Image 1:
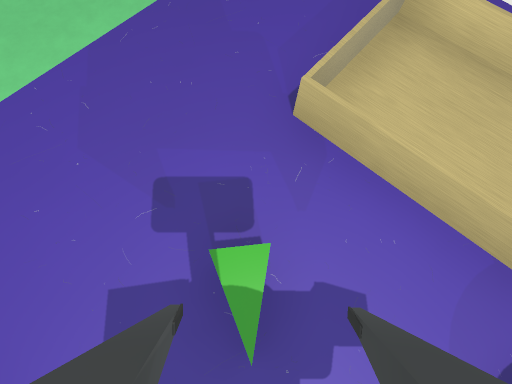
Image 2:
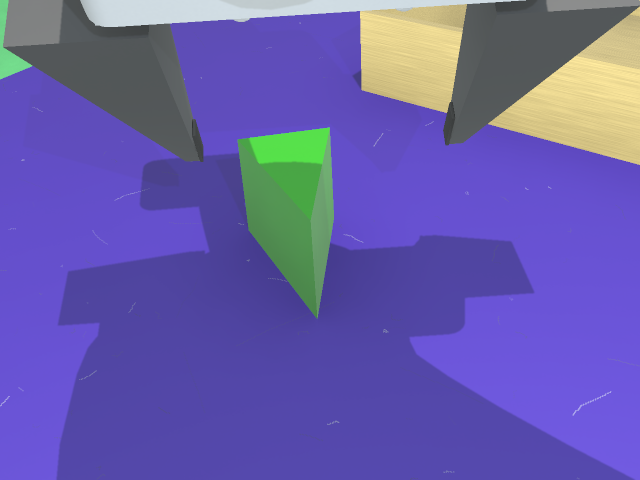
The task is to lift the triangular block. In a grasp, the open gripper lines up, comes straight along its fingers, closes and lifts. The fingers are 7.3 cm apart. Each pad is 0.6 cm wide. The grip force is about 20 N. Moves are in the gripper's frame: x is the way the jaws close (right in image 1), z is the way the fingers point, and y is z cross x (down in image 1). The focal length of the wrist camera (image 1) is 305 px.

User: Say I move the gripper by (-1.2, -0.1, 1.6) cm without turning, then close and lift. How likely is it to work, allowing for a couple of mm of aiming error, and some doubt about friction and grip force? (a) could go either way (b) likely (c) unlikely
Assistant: a

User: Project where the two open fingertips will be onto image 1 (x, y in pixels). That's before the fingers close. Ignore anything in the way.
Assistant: (166, 289) and (314, 292)
